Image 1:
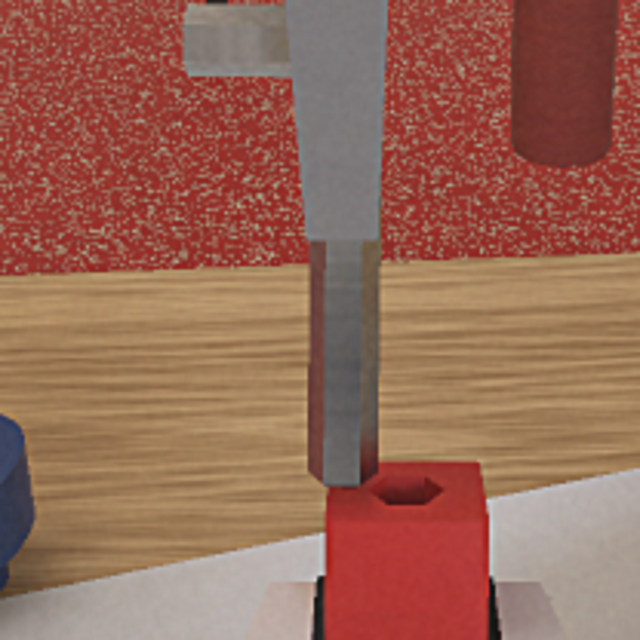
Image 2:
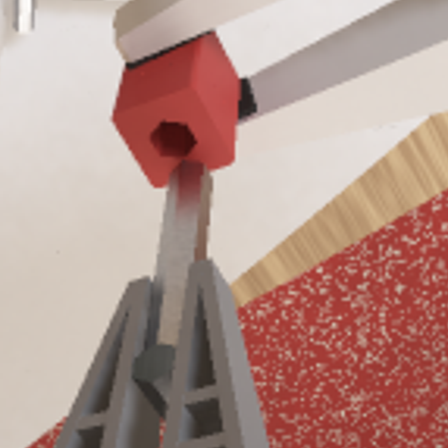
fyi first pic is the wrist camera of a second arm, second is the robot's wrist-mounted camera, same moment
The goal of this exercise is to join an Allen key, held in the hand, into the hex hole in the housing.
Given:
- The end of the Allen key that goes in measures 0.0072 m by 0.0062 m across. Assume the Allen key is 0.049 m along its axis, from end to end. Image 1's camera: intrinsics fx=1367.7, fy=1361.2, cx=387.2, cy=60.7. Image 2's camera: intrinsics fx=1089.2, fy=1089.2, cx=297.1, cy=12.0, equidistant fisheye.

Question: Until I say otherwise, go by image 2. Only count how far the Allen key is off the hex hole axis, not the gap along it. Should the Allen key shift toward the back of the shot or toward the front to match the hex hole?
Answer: Toward the front

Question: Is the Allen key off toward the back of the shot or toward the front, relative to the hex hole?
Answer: Toward the back

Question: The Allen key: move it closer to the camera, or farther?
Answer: Closer

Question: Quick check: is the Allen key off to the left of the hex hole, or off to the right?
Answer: It's off to the right.

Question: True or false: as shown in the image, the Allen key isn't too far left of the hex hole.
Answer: True
